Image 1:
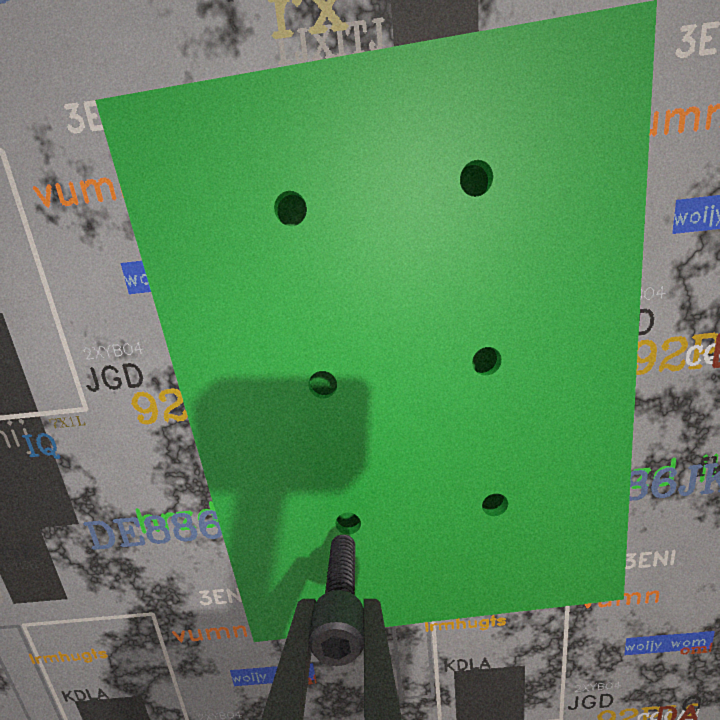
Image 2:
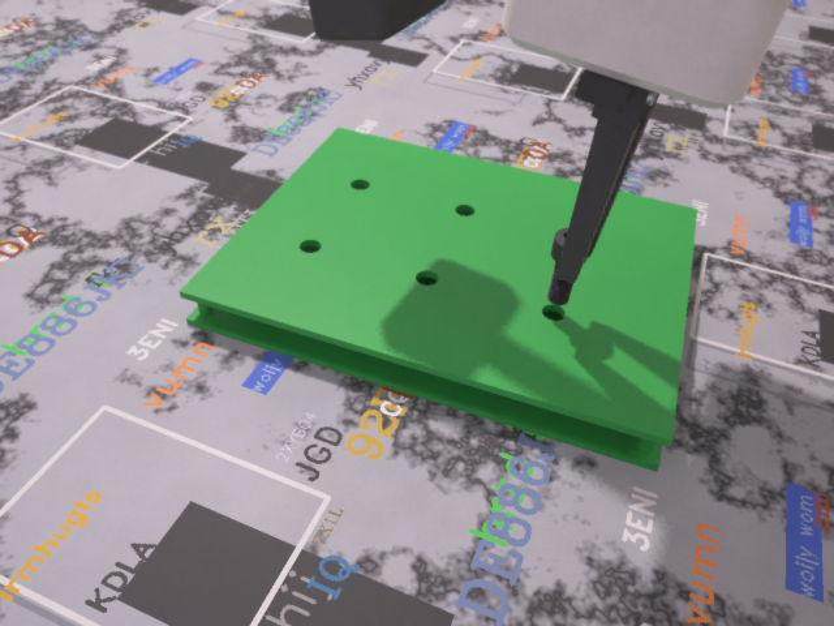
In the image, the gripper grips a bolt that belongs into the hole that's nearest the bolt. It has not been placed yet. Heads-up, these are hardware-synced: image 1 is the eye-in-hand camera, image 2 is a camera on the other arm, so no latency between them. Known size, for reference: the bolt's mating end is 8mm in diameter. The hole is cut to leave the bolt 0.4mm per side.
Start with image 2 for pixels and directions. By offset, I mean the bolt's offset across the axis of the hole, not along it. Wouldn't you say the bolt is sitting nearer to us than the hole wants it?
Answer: Yes

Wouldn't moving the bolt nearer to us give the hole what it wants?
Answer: No

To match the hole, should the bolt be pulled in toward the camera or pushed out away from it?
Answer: Pushed out
